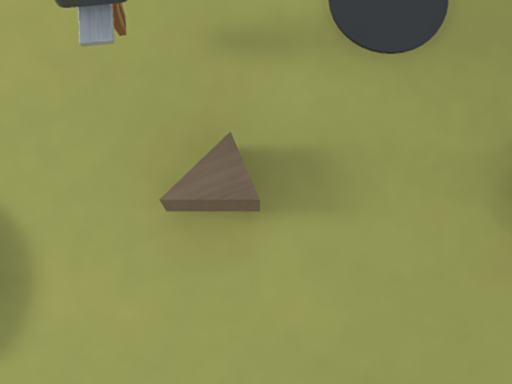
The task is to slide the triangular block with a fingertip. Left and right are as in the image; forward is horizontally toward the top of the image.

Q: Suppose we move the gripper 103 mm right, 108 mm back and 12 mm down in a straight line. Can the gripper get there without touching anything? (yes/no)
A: no
